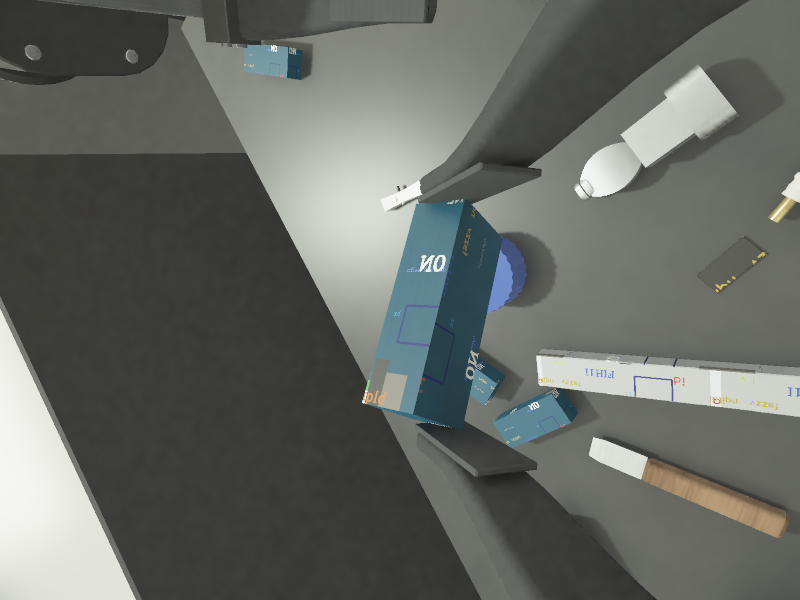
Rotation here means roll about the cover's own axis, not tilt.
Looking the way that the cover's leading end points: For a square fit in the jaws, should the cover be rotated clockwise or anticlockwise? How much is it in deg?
21° anticlockwise
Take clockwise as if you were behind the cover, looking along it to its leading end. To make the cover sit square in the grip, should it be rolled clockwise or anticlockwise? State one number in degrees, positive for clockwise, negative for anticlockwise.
-21
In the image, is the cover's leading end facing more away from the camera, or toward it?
Away
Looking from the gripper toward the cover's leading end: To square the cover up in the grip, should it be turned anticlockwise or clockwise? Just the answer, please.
Anticlockwise
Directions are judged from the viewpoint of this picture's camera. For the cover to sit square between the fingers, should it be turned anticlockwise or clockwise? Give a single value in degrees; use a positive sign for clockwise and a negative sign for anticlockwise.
-21
